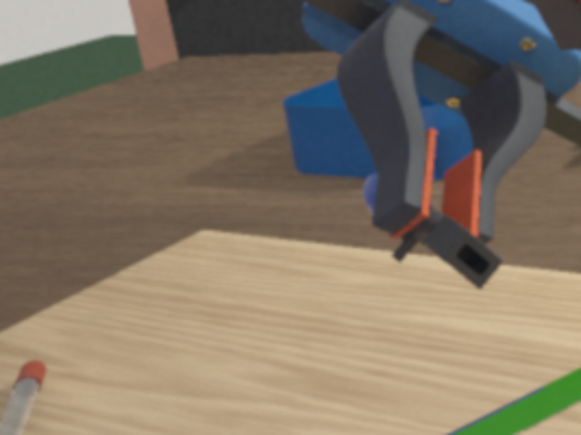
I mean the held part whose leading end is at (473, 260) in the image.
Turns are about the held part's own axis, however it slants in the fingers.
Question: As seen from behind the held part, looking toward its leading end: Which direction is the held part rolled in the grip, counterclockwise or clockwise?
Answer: Counterclockwise

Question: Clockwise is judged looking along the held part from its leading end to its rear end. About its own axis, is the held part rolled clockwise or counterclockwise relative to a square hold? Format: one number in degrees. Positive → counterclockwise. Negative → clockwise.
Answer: -16
